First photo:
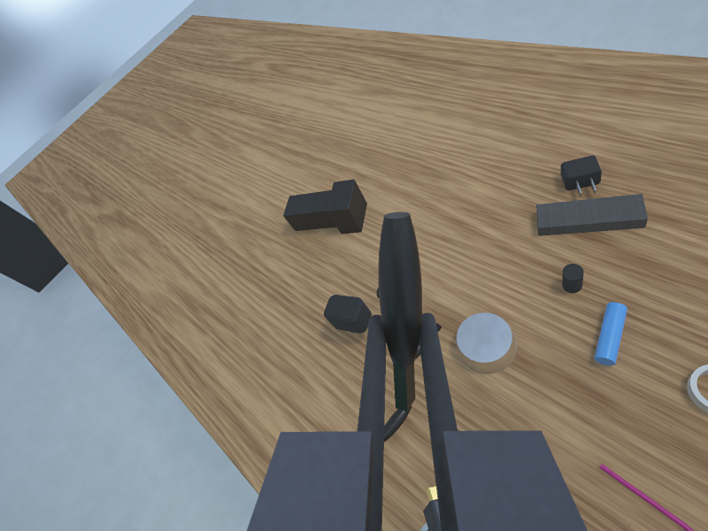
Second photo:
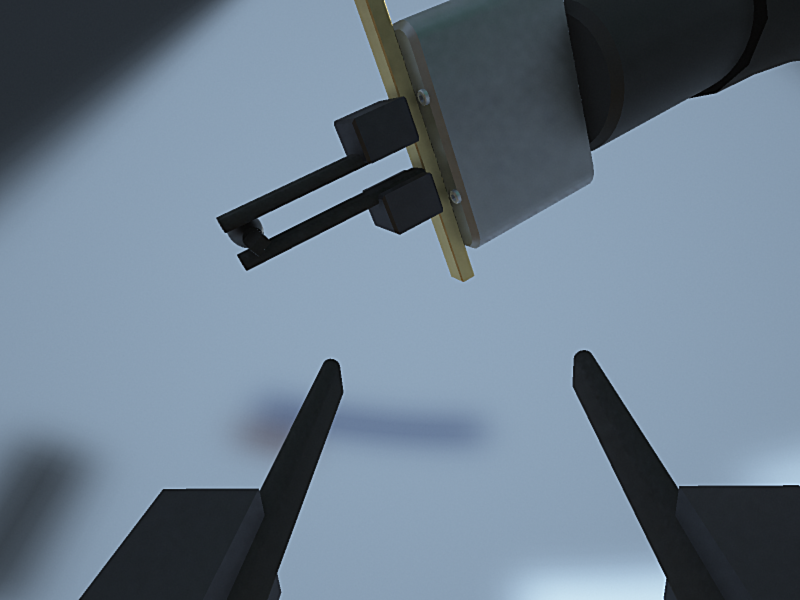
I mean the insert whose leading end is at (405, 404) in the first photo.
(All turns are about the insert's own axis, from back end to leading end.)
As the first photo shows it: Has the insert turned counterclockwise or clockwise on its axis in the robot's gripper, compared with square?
Clockwise

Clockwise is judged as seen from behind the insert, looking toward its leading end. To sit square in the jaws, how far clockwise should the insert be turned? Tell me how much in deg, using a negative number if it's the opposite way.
-24
